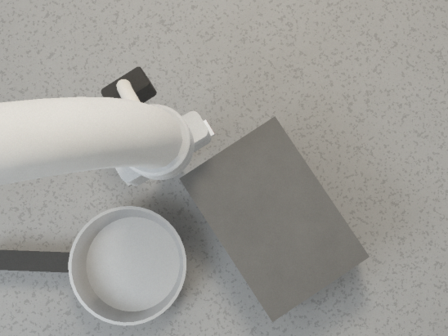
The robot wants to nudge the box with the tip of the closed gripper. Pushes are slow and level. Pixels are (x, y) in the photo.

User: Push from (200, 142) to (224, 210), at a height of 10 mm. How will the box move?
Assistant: It slides, and turns counterclockwise by about 10° (seen from above).
